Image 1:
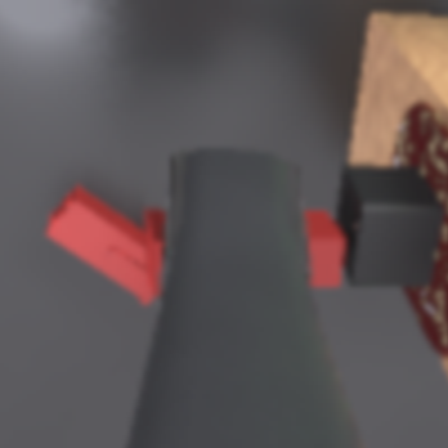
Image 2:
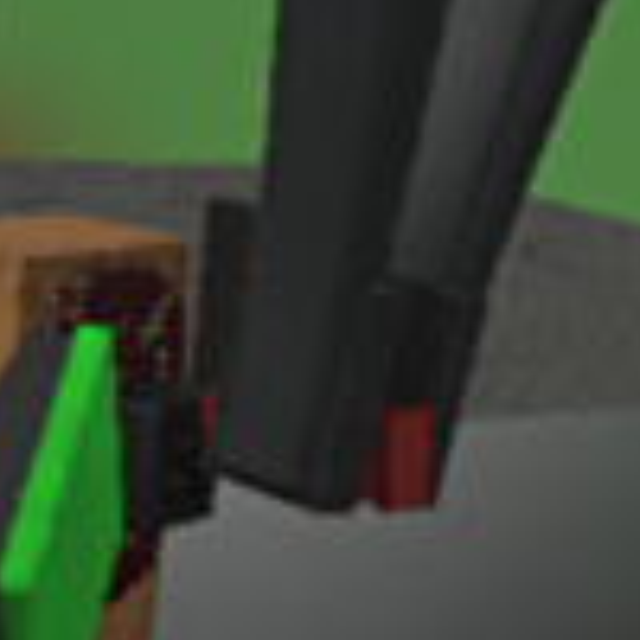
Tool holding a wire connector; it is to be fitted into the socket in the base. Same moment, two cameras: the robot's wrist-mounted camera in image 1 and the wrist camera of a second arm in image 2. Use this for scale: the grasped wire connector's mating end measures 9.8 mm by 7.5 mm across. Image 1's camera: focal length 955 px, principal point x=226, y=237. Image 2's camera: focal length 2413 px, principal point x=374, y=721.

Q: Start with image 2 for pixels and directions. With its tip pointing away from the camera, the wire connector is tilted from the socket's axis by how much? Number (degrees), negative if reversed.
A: 1.3

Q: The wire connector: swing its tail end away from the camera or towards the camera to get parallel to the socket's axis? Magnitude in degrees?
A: away, 1.3 deg

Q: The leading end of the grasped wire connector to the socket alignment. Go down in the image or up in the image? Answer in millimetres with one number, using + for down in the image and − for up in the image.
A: 5.0

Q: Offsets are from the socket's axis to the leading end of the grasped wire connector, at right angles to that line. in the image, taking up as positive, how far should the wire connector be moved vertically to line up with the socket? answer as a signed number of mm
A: -5.0 mm

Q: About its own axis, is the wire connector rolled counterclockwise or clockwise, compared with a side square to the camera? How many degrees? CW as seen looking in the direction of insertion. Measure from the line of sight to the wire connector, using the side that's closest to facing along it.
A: Hard to tell from this view: probably between 10.0 deg counterclockwise and 44.0 deg counterclockwise. A closer look or another angle would help.

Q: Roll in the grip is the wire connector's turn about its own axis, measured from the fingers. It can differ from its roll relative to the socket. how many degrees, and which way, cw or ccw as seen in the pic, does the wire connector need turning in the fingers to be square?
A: 8.6° cw

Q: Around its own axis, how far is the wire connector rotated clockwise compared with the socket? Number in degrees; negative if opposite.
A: -1.8
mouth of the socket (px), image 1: x=346, y=223
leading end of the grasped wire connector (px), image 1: x=333, y=247
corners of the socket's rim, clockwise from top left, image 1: x=344, y=185, x=357, y=214, x=349, y=262, x=337, y=230
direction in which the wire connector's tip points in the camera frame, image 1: [0.98, -0.01, 0.18]
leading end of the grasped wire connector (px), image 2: x=217, y=428
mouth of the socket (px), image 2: x=188, y=463
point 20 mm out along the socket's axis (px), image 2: x=325, y=503
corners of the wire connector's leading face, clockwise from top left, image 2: x=200, y=392, x=236, y=384, x=235, y=463, x=199, y=473
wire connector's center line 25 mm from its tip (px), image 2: x=395, y=457
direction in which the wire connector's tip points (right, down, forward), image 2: [-0.85, -0.19, 0.49]
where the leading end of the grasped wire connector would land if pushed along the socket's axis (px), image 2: x=200, y=423
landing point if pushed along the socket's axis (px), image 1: x=351, y=247
